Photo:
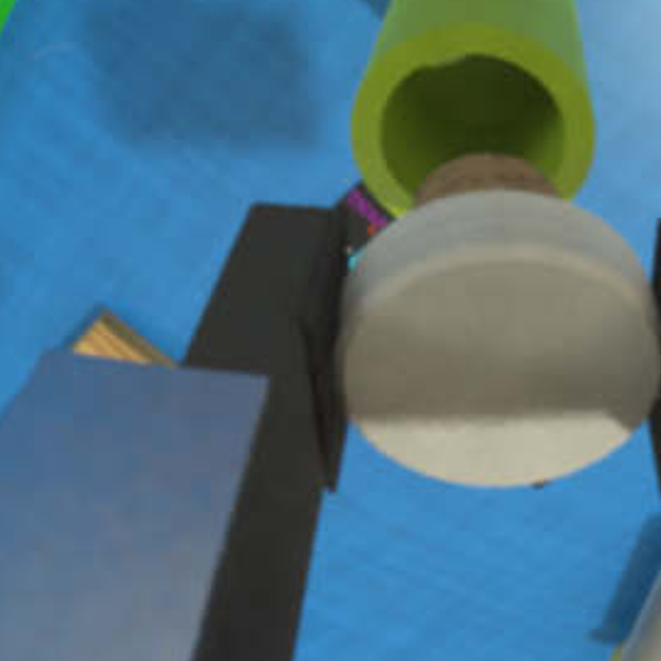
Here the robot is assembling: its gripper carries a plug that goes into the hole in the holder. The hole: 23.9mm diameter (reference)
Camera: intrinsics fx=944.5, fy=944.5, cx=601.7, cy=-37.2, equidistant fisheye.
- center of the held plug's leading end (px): [487, 219]
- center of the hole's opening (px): [472, 139]
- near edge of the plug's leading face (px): [492, 153]
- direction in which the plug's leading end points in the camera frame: [-0.15, -0.31, 0.94]

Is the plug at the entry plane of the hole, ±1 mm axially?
no
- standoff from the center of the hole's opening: 10.1 mm
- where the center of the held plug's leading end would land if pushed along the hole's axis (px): [489, 177]

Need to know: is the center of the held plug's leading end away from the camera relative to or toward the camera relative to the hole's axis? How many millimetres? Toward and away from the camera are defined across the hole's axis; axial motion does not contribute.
away, 5.3 mm

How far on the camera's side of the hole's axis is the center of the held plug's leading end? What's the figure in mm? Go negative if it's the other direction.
-5.3

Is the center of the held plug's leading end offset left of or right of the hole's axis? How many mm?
right, 2.5 mm

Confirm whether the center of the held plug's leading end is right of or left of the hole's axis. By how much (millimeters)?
right, 2.5 mm

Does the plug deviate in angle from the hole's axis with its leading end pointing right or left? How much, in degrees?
left, 4°

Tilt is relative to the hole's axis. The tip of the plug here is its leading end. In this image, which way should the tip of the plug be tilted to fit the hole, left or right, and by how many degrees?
Right, 4 degrees
